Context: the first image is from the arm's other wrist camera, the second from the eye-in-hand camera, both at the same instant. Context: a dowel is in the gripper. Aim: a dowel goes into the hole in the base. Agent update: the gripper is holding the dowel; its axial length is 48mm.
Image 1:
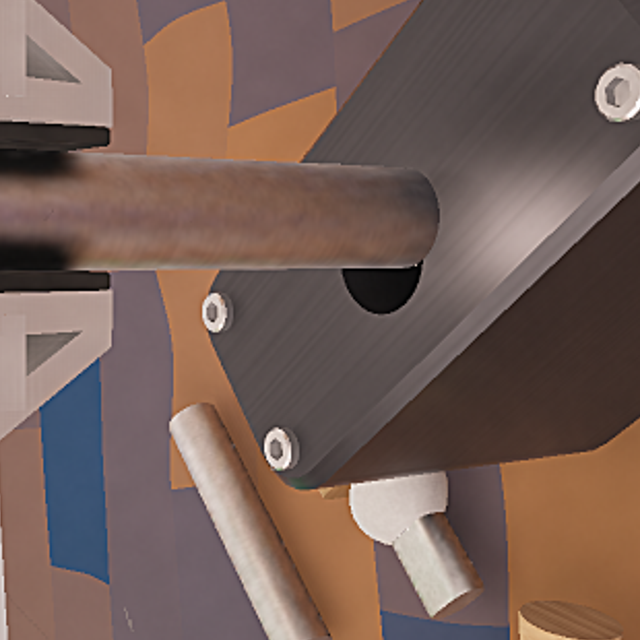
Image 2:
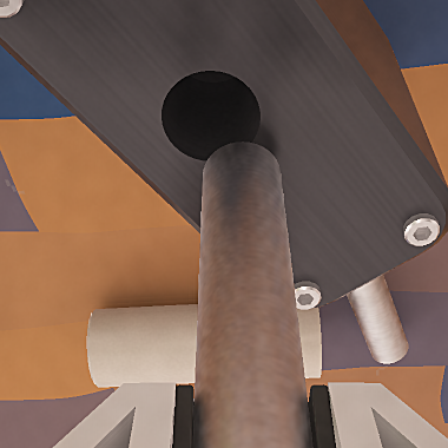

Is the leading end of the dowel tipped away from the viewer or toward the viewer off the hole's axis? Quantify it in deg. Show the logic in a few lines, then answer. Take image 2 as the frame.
If it were straight, the dowel would be seen about 33° from end-on
It's seen about 31° from end-on
Its tail end leans 33 - 31 = 2° toward the viewer, so its leading end points away from the viewer
Answer: Away, 2 degrees
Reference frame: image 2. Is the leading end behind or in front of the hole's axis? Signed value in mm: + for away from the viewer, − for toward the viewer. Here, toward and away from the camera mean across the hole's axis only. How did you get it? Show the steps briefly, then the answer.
Image 2: leading end at (241, 177), hole at (210, 118)
Image 1: leading end at (403, 217), hole at (380, 256)
Let g be the gap along the axis, d the offset away from image 2's camera, and s the offset to the right in image 2
s ≈ 3.6 mm
In image 2 it looks 6.7 mm out along the axis: 0.48 g + 0.88 d - 0.04 s = 6.7
In image 1 it looks -2.1 mm out along the axis: 0.72 g - 0.7 d = -2.1
Solving: g = 3.0 mm, d = 6.1 mm
Answer: 6.1
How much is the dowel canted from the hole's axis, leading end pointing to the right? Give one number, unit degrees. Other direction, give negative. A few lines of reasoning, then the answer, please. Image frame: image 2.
Leading end at (241, 177)
30 mm back along its center line: (248, 355)
If it were straight, that would be at (247, 362)
The difference has a component of 0.9 px to the right
At about 11.12 px/mm, that's 0.9 / 11.12 = 0.1 mm
Its tail end leans asin(0.1 / 30) = 0° that way
Answer: 0
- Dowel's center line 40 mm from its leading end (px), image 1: (19, 210)
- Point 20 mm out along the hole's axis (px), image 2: (208, 220)
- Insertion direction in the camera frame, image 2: [0.00, -0.70, 0.71]
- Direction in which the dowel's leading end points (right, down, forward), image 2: [0.00, -0.68, 0.73]
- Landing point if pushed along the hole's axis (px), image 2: (241, 163)
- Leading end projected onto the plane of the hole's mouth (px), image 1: (425, 218)
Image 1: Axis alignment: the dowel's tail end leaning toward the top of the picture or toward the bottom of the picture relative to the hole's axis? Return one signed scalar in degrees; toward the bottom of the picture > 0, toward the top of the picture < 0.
0
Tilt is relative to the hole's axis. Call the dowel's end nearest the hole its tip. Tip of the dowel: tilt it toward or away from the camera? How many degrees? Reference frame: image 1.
Away, 2°
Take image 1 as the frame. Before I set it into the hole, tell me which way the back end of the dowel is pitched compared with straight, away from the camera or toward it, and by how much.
Away from the camera by 2°
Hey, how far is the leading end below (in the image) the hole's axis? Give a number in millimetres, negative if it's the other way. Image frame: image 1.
-3.7
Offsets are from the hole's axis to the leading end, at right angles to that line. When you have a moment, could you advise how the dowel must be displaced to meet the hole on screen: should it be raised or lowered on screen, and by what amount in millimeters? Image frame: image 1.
Lowered, 3.7 mm
